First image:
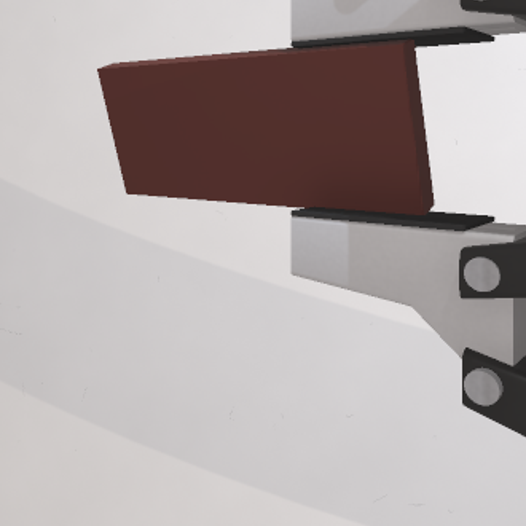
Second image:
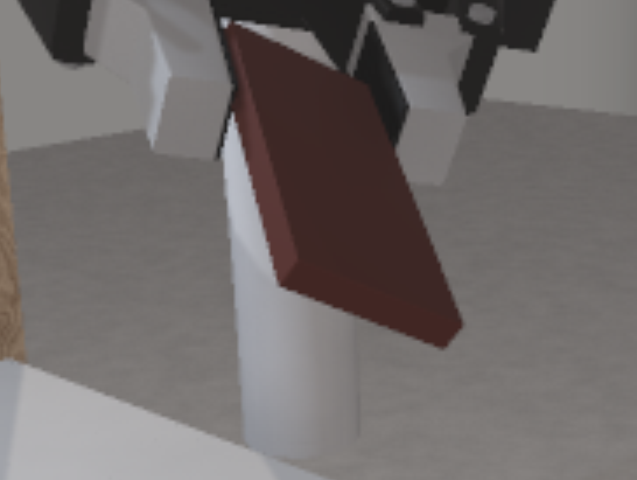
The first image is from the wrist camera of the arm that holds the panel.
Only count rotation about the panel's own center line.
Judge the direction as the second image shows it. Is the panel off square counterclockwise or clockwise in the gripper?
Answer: clockwise
